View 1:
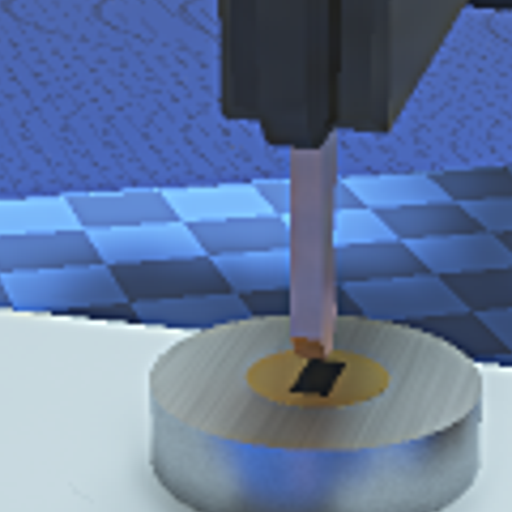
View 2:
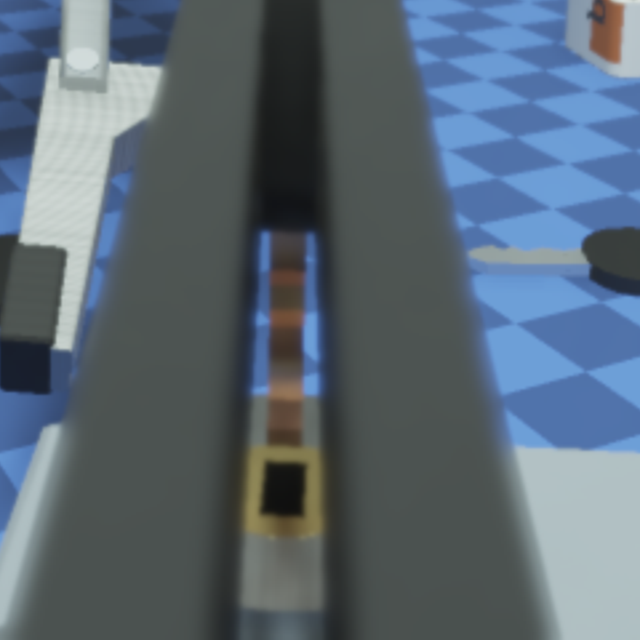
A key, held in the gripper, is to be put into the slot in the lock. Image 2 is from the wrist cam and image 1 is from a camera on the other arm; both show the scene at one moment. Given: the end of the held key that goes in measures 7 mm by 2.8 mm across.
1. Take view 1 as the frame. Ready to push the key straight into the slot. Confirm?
No. Shift the key 1.9 mm further from the camera. Then slide it straight in.
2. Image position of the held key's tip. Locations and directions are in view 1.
(314, 353)
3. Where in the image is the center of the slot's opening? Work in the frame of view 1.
(318, 377)
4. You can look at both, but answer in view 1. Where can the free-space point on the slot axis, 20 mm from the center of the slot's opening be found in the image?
(319, 166)
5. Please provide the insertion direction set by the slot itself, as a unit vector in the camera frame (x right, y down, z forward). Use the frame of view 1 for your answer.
[-0.09, 0.88, 0.47]
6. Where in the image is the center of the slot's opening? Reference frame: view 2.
(283, 488)
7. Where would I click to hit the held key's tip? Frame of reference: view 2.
(284, 440)
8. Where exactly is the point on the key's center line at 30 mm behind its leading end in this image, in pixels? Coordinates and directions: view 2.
(290, 82)
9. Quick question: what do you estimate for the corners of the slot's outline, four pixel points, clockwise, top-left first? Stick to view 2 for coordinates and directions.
(264, 460), (307, 462), (304, 518), (258, 516)
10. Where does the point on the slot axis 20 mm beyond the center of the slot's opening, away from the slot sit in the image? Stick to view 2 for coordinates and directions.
(287, 255)
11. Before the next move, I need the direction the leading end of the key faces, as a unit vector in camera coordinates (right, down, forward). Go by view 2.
[0.00, 0.96, 0.26]
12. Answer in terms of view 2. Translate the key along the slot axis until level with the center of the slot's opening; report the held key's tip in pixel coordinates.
(284, 475)
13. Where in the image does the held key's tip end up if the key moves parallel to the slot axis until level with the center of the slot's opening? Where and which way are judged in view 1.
(313, 385)
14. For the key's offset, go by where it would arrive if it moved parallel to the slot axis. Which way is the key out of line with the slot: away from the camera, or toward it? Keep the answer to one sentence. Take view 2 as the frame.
It is out of line away from the camera.
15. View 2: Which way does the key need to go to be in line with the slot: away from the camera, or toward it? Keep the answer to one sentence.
It needs to go toward the camera.
